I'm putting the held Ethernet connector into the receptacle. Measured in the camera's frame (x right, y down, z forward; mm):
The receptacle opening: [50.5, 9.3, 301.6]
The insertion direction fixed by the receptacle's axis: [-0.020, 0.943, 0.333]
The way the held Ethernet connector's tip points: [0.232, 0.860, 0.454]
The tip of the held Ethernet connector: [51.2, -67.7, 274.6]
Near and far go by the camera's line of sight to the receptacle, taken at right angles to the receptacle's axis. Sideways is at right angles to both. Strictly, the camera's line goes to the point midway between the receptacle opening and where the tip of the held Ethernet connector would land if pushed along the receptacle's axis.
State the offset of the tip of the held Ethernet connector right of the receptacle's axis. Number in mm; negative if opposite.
-0.9
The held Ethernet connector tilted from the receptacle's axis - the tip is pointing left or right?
Right
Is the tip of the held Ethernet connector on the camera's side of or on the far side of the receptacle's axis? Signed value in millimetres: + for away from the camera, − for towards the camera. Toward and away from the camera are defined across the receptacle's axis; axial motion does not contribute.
0.0
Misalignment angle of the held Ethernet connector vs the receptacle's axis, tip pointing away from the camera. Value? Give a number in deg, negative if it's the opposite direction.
11
